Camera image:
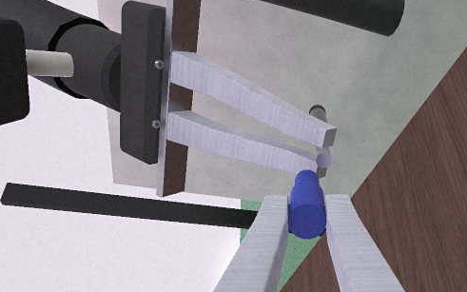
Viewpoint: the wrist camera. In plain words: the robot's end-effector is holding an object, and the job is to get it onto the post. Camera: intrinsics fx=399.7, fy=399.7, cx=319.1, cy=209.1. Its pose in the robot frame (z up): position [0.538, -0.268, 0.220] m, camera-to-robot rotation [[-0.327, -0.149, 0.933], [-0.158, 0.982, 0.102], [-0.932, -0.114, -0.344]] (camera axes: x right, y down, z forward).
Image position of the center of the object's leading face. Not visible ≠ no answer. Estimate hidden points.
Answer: (306, 180)
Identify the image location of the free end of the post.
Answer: (323, 160)
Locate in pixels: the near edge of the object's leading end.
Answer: (306, 169)
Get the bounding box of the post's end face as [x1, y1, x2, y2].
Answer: [315, 152, 331, 167]
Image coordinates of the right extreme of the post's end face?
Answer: (331, 159)
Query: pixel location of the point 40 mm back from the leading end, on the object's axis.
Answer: (307, 214)
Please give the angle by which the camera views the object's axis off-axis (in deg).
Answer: 19 deg
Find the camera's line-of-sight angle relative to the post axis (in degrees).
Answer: 19 deg
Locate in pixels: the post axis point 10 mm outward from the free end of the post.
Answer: (324, 167)
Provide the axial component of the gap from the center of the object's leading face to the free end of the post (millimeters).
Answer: 0.4 mm
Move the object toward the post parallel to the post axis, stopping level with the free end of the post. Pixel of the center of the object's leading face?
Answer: (306, 180)
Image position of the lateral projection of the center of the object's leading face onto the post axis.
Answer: (323, 160)
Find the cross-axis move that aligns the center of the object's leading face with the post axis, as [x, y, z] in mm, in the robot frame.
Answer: [-5.0, -10.7, -5.0]
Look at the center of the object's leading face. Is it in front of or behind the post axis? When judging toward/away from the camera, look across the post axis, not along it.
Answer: Behind
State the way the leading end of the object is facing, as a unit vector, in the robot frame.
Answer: [0.93, -0.29, -0.24]
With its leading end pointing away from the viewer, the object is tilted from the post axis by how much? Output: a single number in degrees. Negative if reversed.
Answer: +2
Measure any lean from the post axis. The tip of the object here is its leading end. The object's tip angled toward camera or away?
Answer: away
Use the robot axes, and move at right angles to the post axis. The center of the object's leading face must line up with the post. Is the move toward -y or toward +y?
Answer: -y
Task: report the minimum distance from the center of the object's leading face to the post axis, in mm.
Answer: 12.8 mm
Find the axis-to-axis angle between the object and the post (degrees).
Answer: 2 deg
